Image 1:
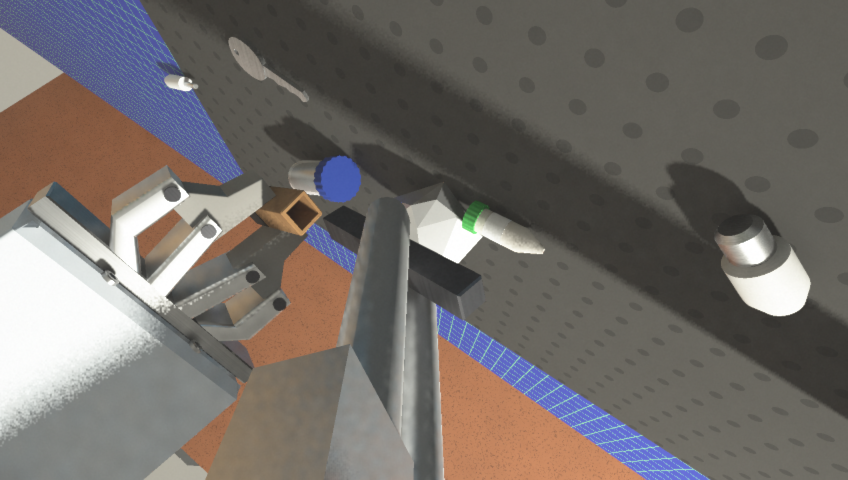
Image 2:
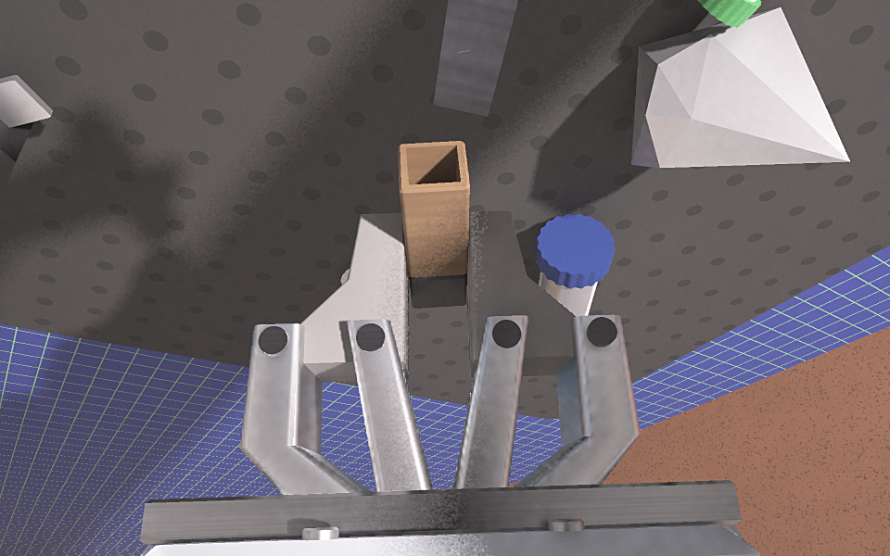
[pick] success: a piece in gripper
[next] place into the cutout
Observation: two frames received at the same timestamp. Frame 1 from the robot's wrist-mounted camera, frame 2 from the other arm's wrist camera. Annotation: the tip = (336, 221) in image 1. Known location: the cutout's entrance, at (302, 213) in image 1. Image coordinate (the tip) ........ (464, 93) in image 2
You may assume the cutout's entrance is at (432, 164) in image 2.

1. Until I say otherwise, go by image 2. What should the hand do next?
Swing the piece's back end 7.7° left and 7.6° to the far side, pivoting on its tip. Turn it 13.0° counterclockwise, as seen from its back end. Shift the piece 4.9 mm left and 3.3 mm to the near side. Then slide it straight in.
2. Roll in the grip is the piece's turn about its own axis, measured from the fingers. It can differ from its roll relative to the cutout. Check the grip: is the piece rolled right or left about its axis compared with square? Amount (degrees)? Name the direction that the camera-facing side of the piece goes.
0.1° left
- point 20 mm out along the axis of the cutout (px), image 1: (337, 219)
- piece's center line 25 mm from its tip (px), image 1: (384, 248)
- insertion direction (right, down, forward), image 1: [-0.69, -0.14, 0.71]
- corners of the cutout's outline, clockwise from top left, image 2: (406, 147), (456, 145), (461, 181), (407, 184)
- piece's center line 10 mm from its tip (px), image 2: (475, 37)
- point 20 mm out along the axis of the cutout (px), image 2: (428, 51)
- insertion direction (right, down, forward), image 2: [0.01, 0.57, 0.82]
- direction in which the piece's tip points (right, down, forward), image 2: [-0.13, 0.46, 0.88]
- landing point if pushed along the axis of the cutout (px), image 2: (463, 149)
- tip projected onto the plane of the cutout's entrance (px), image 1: (318, 217)
